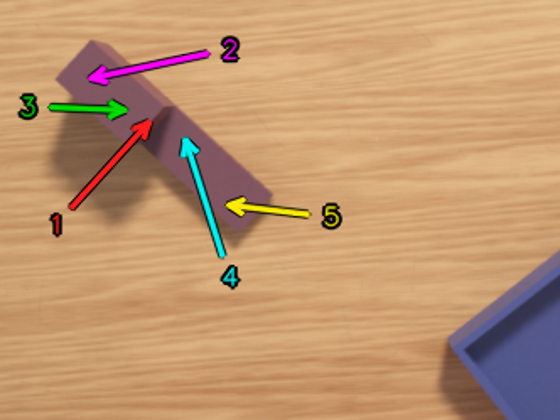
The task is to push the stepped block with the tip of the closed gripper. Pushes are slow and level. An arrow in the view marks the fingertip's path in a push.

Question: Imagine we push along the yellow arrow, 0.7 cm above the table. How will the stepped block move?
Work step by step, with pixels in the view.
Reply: The push goes from [307, 214] to [229, 205].
In the view, it goes mostly left.
The center of mass is at [139, 111].
The push's line passes below the center of mass.
Pushing left, below the center of mass, turns it clockwise.
Answer: It slides, and turns clockwise by about 10° (seen from above).
